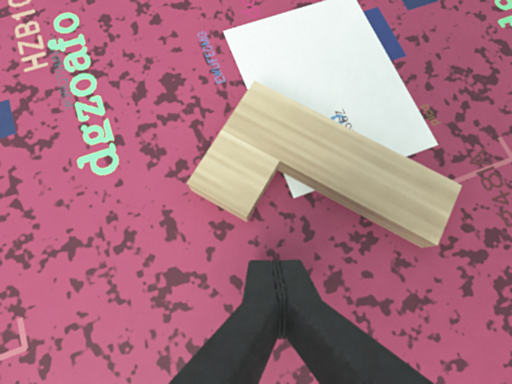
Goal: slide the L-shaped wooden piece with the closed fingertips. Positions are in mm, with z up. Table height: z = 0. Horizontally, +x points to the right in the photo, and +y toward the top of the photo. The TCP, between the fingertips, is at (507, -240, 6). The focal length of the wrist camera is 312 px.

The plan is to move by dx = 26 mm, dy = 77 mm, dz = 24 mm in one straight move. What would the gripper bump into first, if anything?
Nothing

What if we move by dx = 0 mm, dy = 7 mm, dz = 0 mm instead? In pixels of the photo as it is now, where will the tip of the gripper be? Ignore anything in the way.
(274, 259)

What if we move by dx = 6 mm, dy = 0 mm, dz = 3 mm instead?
(291, 276)
